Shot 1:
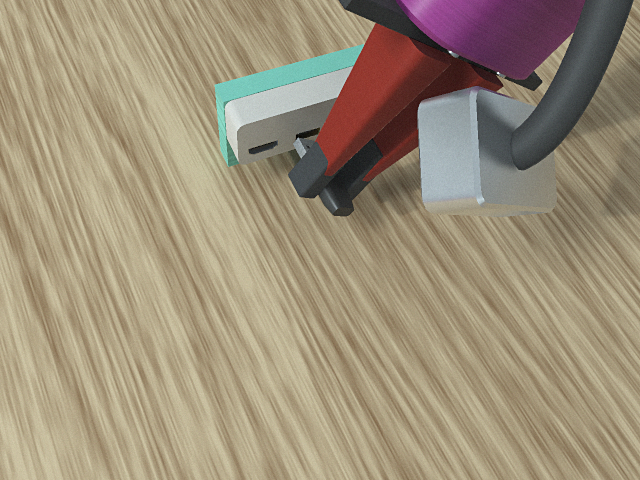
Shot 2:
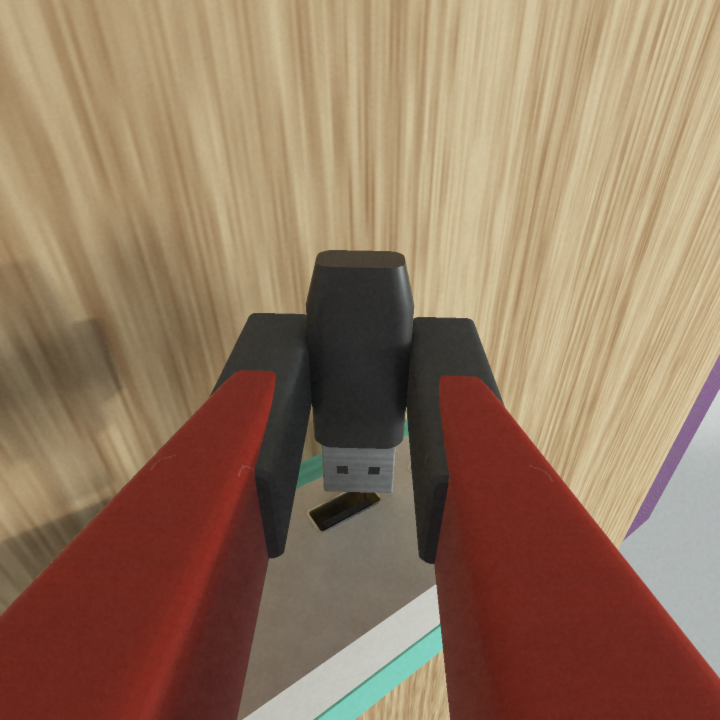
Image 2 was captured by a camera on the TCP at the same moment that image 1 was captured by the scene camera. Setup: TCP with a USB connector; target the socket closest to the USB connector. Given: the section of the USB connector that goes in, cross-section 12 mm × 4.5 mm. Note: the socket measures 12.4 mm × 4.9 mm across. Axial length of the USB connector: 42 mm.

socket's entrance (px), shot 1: (307,134)
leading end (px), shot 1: (304,142)
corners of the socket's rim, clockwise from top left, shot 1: (296,134), (320,127), (319,133), (295,141)
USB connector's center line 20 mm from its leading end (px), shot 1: (322,174)
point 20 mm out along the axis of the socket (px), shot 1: (325,165)
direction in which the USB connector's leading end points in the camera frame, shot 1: [-0.42, -0.80, 0.43]
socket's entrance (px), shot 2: (345,506)
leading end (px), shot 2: (358,483)
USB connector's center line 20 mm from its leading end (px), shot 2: (359,394)
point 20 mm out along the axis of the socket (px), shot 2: (343,421)
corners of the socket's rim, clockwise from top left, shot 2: (307,512), (366,482), (381,500), (321,532)
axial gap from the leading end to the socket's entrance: 3.5 mm
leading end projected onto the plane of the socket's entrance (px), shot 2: (358,496)
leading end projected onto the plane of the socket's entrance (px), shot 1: (301,136)
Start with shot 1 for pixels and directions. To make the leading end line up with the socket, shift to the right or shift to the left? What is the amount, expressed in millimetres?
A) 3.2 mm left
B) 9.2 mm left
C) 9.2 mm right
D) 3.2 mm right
D
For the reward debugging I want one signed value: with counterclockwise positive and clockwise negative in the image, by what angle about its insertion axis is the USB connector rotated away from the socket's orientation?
-35°
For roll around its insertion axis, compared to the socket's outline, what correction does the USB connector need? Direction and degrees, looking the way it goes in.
Counterclockwise 35°
